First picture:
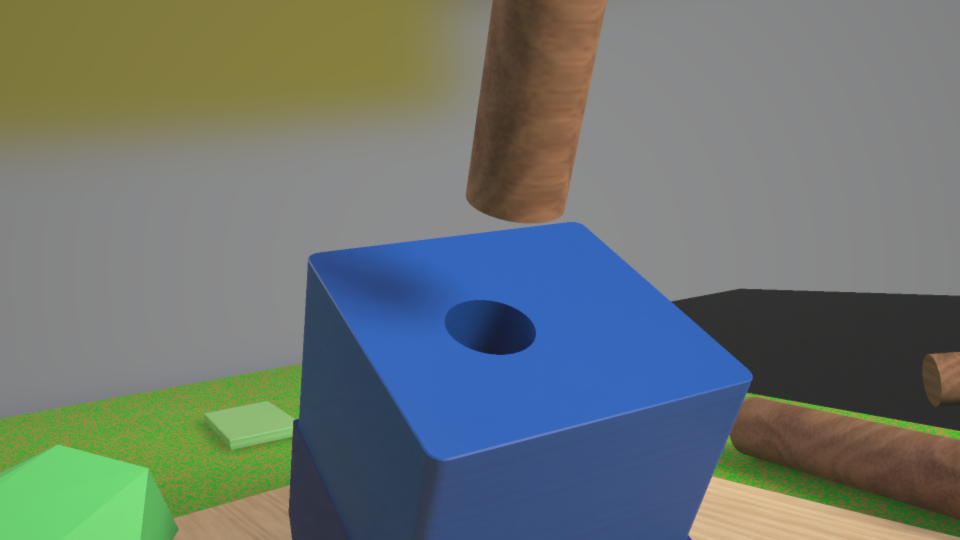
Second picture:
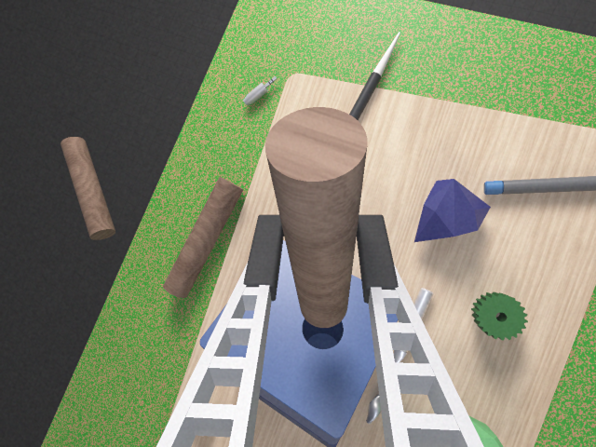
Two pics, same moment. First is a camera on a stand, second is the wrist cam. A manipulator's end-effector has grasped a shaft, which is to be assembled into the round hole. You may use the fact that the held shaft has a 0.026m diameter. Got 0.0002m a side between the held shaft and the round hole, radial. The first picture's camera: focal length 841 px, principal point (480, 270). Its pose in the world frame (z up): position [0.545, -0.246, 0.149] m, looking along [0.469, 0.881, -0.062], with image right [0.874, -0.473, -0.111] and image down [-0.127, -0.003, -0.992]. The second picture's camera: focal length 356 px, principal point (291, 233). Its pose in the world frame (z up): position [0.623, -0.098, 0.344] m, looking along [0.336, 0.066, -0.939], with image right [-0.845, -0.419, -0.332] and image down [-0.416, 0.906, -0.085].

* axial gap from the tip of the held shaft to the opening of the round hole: 40.2 mm
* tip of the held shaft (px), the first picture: (515, 201)
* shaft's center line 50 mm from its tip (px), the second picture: (321, 264)
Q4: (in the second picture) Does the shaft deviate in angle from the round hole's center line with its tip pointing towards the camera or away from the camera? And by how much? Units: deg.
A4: away, 2 degrees
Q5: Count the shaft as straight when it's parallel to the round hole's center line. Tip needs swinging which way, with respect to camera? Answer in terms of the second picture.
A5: Toward the camera.
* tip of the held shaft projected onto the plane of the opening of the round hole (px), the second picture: (322, 328)
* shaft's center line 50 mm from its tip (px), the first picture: (548, 5)
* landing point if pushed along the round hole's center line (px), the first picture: (490, 326)
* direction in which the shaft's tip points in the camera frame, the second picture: [0.10, 0.51, 0.85]
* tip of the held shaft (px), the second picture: (323, 304)
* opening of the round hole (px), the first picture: (490, 326)
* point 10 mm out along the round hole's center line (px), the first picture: (496, 297)
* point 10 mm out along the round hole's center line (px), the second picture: (322, 323)
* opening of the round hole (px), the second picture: (322, 328)
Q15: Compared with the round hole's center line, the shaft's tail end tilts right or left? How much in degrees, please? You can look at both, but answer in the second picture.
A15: left, 2 degrees
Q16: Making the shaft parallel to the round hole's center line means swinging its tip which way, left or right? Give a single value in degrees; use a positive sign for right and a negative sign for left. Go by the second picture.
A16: -2
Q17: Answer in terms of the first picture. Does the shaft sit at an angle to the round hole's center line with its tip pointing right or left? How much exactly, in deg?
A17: right, 1 degree
